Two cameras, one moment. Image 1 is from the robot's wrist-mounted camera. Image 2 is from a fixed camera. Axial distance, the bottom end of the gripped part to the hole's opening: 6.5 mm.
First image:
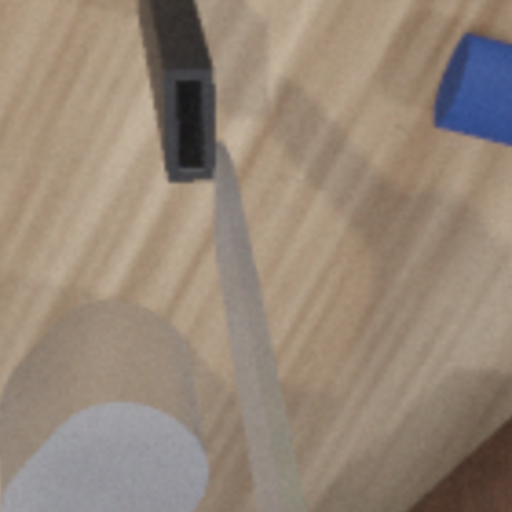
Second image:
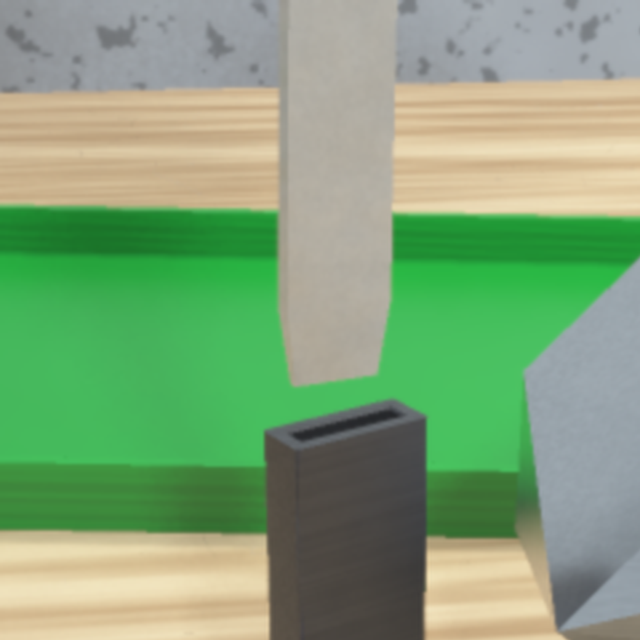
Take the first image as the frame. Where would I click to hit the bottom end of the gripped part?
x=218, y=175
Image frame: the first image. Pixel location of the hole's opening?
x=190, y=126
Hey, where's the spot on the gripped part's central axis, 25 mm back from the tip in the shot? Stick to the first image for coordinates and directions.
x=240, y=294
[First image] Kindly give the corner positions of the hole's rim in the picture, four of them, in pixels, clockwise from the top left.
x=177, y=82, x=200, y=81, x=203, y=169, x=180, y=170
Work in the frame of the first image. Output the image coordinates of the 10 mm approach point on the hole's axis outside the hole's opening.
x=199, y=169
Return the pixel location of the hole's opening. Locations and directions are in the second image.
x=346, y=423
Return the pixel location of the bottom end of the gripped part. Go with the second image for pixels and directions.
x=334, y=379
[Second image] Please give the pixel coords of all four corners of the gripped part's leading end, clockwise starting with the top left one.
x=290, y=384, x=372, y=372, x=376, y=374, x=295, y=386
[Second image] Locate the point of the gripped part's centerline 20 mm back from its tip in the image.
x=336, y=185
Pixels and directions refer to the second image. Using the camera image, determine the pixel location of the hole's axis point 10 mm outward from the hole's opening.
x=345, y=333
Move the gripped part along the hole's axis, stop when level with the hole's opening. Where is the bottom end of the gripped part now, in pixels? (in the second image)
x=334, y=437
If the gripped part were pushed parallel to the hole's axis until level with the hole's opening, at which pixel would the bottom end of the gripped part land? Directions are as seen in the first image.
x=211, y=147
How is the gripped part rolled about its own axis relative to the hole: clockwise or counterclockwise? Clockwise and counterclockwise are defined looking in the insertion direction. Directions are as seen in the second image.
Clockwise
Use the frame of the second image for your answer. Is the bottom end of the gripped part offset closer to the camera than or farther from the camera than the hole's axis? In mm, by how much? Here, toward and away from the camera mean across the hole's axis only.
4.0 mm closer
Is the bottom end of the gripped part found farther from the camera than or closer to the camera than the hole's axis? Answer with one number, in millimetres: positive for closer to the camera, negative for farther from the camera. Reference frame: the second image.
+4.0
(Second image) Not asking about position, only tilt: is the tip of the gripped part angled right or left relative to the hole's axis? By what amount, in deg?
1° left
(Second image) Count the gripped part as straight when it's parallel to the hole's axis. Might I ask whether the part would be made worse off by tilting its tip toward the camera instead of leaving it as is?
Yes
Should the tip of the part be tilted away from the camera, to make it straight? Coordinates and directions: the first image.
No
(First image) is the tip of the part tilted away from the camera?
yes
